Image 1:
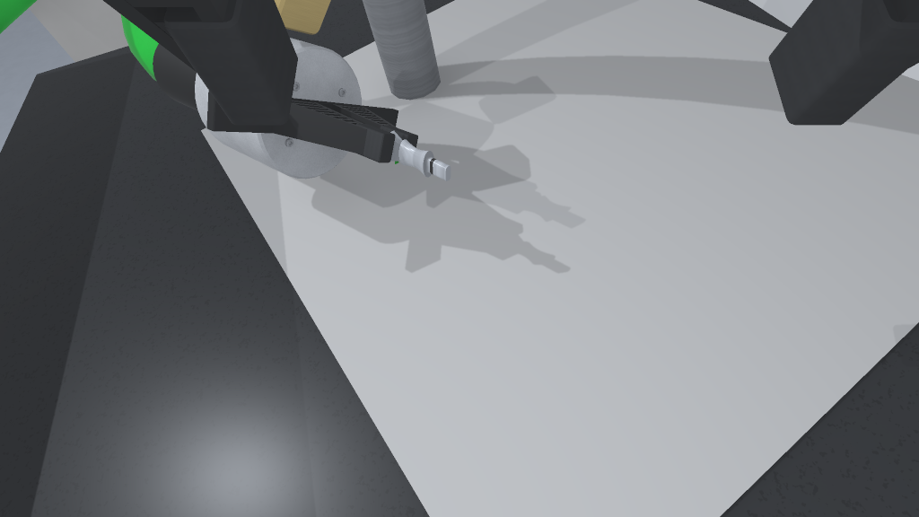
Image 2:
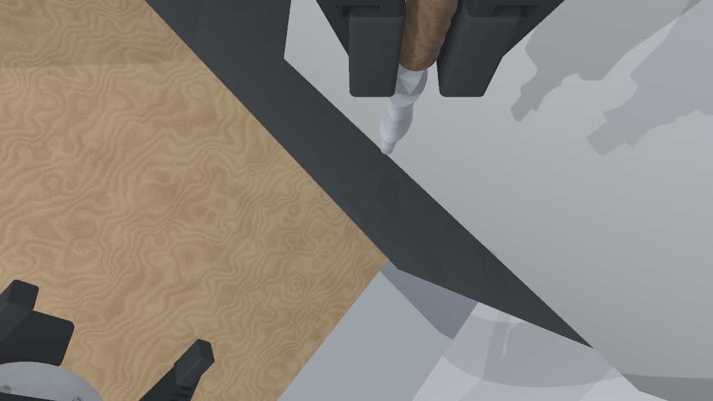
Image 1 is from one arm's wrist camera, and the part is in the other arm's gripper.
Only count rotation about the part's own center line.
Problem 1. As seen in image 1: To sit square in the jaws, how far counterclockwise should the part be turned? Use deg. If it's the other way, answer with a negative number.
-22

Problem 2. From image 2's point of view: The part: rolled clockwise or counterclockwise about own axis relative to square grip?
clockwise
